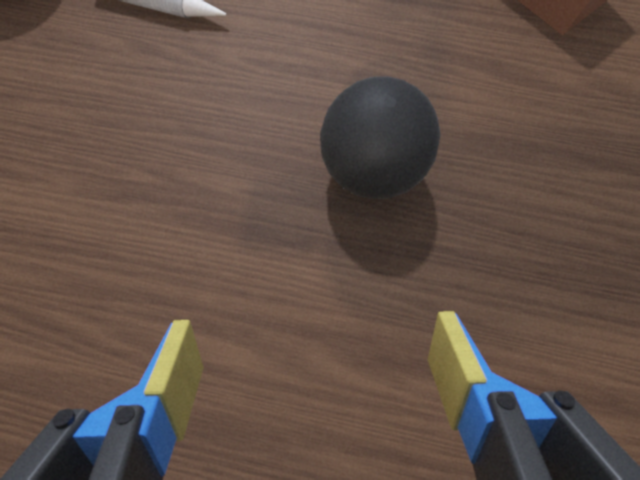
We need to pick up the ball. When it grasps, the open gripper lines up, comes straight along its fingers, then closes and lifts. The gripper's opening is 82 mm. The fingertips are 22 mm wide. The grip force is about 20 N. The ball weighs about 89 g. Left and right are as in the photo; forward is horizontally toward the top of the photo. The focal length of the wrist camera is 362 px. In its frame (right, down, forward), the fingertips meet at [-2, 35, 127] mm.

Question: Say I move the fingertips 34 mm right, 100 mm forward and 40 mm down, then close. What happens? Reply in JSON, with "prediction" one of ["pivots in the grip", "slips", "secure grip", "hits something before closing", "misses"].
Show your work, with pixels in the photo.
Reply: Open fingertips: [303, 151] and [455, 147]
Their height above the table: 39 mm
Way in: clear.
The fingers overlap it by 22 mm from their tips.
Width at the pads: 60 mm
Once gripped, the pads press on it about 25° from head-on.
Weight: about 89 g
Center of mass: [378, 140]
The pads can hold that.
Answer: {"prediction": "secure grip"}
